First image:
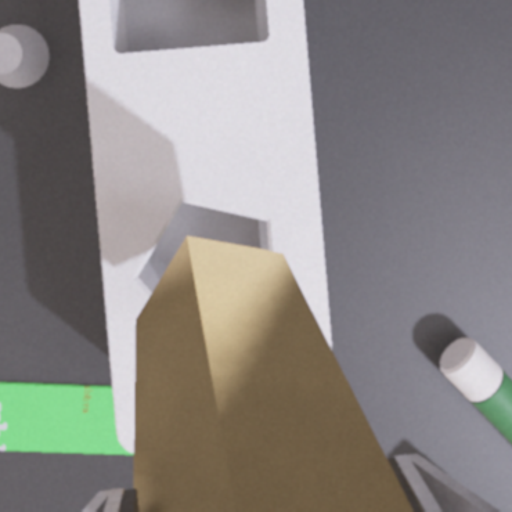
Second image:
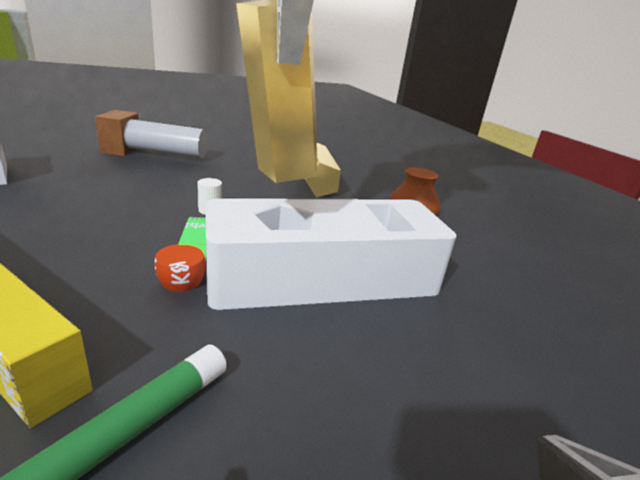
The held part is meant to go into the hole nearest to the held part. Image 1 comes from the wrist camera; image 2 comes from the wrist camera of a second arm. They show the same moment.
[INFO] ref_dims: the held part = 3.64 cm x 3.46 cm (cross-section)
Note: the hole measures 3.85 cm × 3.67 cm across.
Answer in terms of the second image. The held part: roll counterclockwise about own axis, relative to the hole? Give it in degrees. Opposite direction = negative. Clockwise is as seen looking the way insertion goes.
0
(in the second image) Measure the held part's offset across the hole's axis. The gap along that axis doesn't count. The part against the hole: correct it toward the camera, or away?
away
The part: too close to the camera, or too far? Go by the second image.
Too close
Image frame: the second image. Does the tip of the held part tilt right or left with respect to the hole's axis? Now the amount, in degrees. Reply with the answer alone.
9 deg right
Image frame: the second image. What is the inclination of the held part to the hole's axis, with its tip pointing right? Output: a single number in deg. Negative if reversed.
9
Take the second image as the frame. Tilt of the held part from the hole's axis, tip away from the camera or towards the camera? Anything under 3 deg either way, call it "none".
away
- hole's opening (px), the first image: (211, 270)
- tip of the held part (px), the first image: (219, 308)
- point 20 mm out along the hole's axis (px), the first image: (212, 291)
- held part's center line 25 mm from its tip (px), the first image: (234, 369)
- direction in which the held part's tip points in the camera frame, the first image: [-0.14, -0.17, 0.98]
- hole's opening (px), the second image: (286, 217)
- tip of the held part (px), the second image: (290, 168)
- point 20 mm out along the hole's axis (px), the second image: (288, 187)
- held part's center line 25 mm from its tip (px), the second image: (286, 127)
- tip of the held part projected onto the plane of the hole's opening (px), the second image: (286, 218)
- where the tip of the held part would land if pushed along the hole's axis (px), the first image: (217, 270)
